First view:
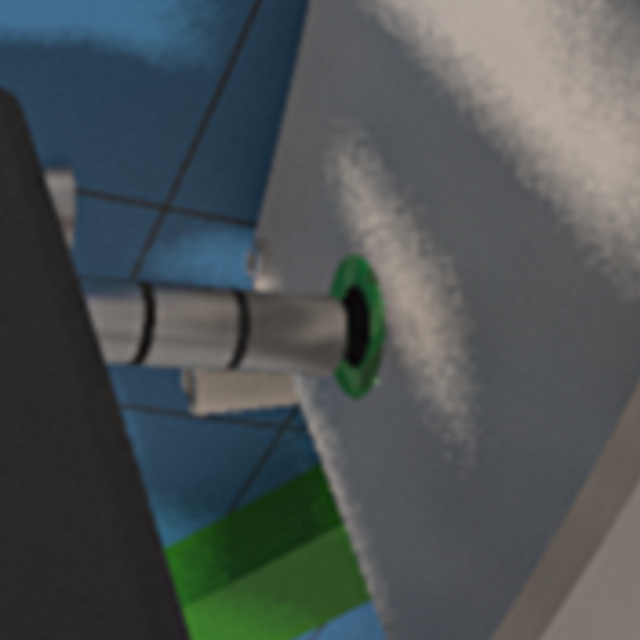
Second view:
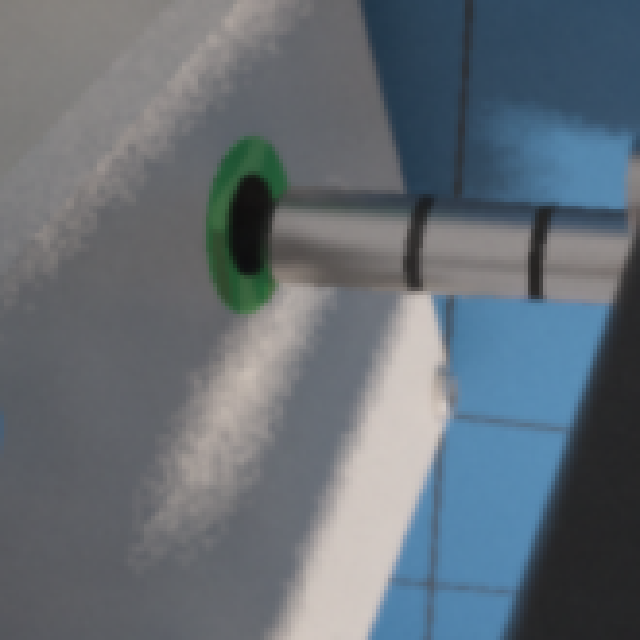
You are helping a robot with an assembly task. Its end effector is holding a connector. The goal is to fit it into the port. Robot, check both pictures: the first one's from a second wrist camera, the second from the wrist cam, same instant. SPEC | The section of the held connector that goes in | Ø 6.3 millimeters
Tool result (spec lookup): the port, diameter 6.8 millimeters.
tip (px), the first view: [337, 336]
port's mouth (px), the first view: [354, 326]
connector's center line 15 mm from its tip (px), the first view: [160, 324]
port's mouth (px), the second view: [251, 224]
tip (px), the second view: [273, 233]
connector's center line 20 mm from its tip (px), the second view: [591, 255]
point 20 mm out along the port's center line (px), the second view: [564, 219]
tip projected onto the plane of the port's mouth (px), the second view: [244, 233]
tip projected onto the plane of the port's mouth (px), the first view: [358, 335]
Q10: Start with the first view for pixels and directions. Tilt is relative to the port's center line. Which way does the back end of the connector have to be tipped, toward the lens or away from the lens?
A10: Away from the lens
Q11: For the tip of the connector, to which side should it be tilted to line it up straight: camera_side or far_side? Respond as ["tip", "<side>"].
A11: ["tip", "camera_side"]
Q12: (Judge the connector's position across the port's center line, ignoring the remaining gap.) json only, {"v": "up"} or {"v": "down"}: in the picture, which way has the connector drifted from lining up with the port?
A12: {"v": "down"}
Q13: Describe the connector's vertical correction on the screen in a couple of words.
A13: Move it up
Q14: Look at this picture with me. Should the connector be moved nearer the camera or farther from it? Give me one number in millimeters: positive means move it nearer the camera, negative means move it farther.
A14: -0.7 mm
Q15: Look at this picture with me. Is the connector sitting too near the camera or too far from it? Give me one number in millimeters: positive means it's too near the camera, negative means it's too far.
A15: +0.7 mm
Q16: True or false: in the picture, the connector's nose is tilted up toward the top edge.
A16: False
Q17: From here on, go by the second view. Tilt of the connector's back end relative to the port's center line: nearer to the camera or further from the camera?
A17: further
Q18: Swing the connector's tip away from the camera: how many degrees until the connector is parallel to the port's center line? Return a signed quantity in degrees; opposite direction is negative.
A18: +4
